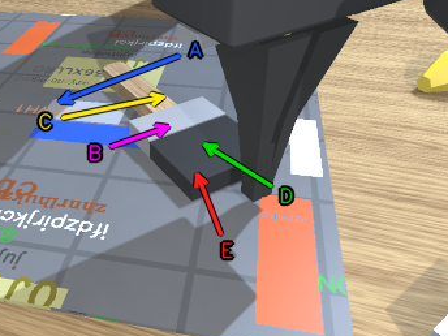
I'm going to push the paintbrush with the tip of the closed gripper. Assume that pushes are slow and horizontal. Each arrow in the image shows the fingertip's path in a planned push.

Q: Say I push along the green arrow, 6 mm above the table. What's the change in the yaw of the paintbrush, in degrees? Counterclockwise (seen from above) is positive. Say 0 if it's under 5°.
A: 0
